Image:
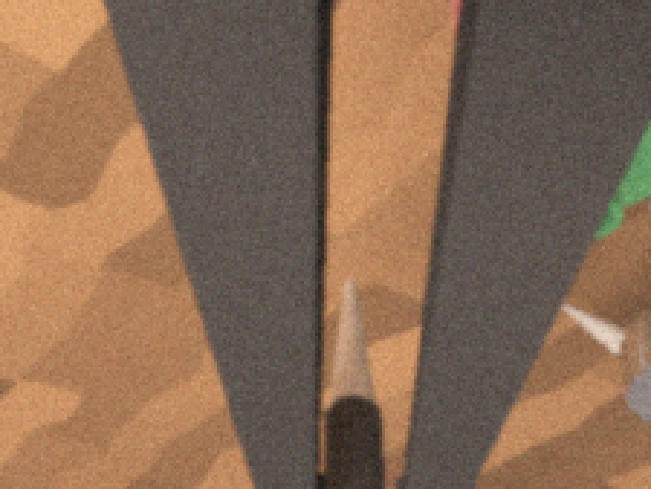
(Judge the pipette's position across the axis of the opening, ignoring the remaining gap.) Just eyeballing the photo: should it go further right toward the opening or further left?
It should go further right.

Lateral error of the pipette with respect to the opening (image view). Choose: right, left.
Left

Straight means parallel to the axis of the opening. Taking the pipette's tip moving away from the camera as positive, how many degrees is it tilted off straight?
10°

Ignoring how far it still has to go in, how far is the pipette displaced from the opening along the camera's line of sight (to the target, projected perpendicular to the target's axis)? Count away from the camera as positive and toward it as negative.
-19.8 mm

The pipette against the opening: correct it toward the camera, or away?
away
